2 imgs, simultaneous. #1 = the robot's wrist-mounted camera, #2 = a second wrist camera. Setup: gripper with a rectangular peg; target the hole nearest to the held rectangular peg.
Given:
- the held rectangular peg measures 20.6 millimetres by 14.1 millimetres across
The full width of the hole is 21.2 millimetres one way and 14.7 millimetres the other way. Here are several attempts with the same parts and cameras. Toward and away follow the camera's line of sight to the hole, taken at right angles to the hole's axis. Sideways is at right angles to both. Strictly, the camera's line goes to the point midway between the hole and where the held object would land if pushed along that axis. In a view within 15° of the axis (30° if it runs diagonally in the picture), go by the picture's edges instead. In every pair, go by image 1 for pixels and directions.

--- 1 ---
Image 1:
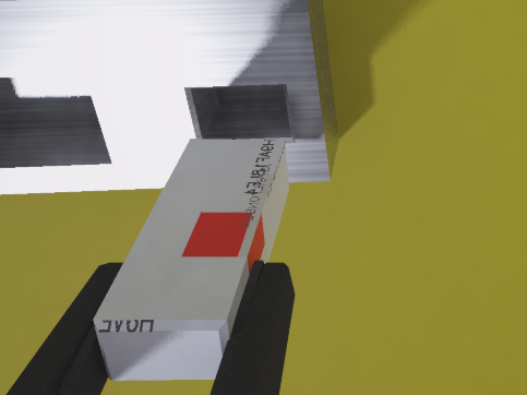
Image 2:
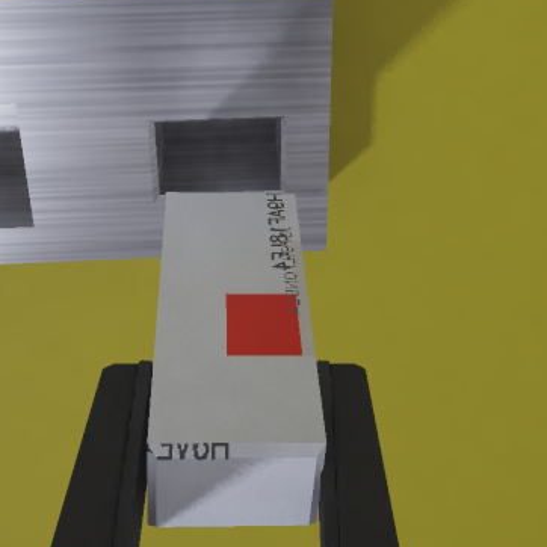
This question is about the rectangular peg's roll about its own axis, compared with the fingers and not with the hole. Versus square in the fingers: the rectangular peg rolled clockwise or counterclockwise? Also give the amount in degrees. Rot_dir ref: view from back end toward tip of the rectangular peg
4 degrees clockwise
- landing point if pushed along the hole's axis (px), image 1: (251, 138)
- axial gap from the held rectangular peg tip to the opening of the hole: 8.9 mm

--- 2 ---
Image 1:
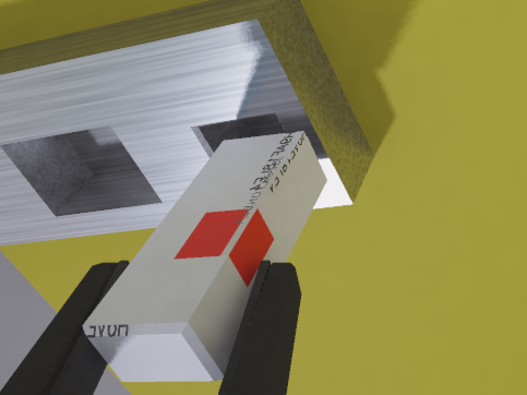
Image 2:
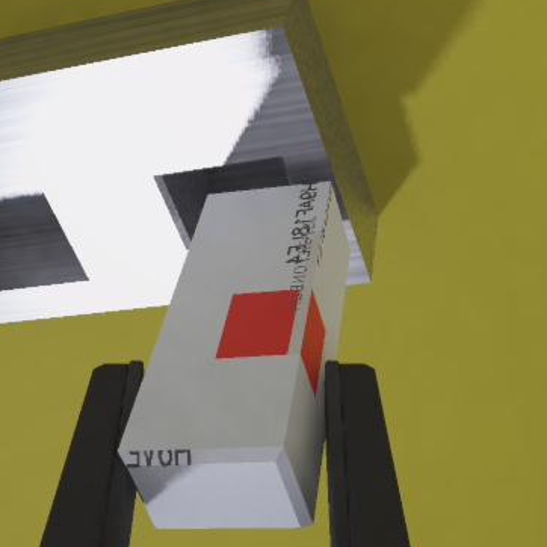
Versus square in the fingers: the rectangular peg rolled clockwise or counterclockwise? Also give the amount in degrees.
15 degrees counterclockwise
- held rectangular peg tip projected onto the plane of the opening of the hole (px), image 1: (283, 148)
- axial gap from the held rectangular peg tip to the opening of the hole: 2.9 mm

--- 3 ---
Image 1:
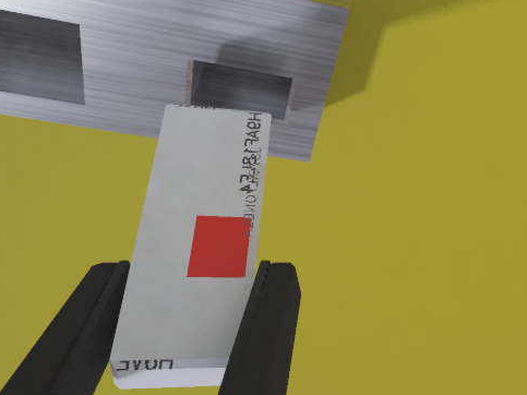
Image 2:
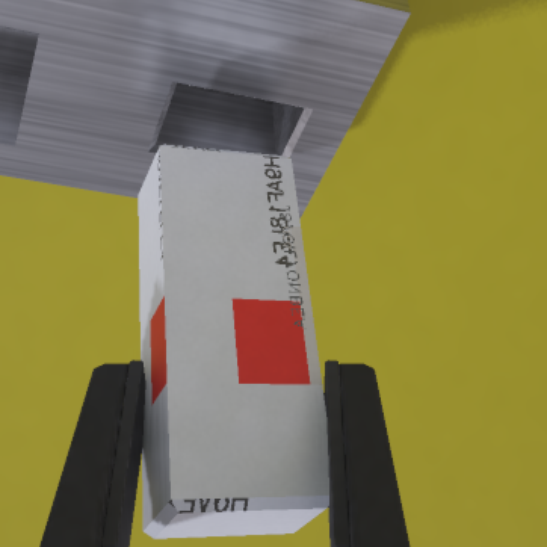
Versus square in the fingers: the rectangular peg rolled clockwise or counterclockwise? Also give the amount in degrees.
19 degrees clockwise
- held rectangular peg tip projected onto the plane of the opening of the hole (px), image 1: (228, 93)
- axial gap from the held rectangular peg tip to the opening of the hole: 8.8 mm

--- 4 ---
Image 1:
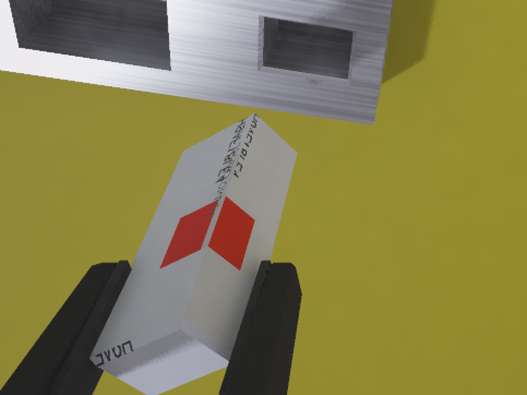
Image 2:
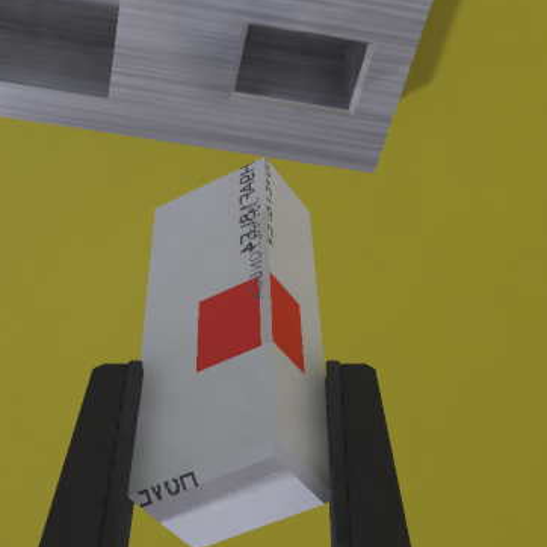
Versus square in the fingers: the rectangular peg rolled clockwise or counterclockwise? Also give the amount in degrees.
31 degrees counterclockwise
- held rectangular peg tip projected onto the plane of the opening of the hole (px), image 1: (267, 86)
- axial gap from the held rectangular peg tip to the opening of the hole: 22.3 mm

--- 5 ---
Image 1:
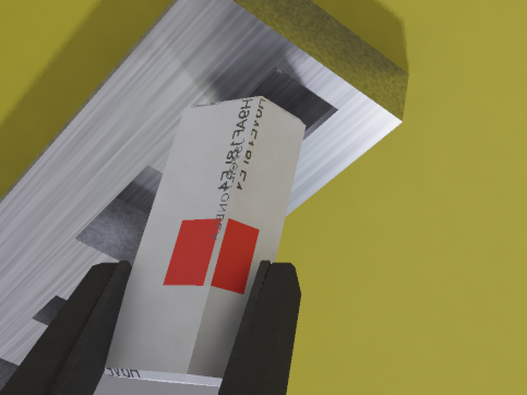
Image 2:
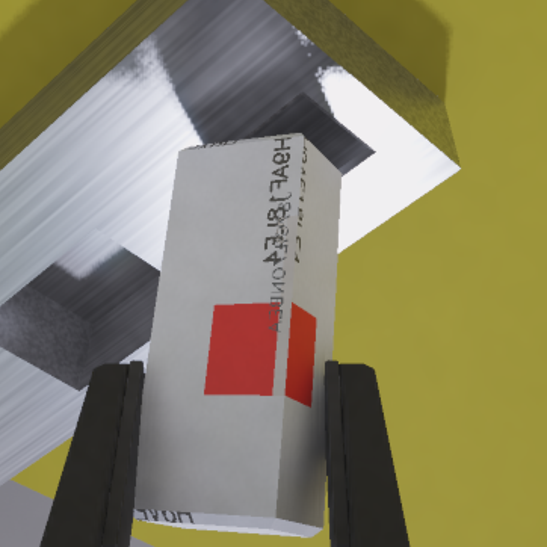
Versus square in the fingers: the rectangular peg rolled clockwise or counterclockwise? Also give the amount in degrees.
25 degrees counterclockwise
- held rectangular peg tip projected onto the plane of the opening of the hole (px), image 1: (253, 98)
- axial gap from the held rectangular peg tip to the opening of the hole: 4.7 mm

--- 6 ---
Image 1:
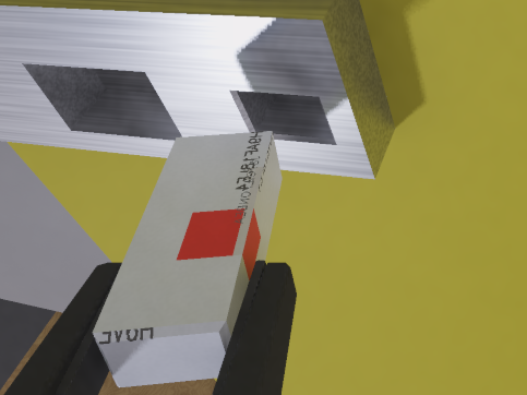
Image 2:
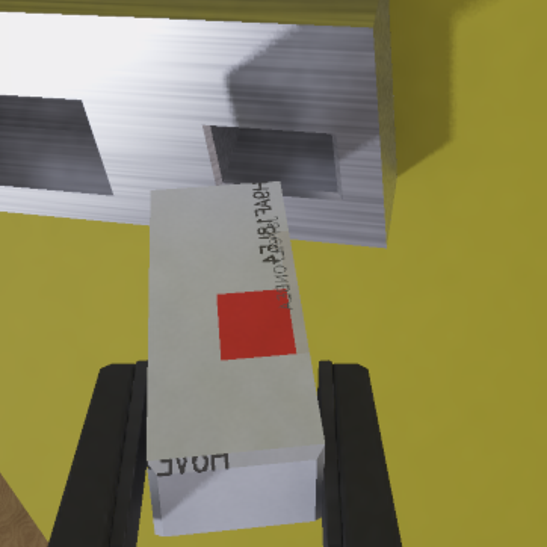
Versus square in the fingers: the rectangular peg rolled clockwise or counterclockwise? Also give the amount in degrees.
0 degrees
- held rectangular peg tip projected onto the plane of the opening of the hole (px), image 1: (257, 113)
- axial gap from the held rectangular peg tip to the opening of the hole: 13.0 mm
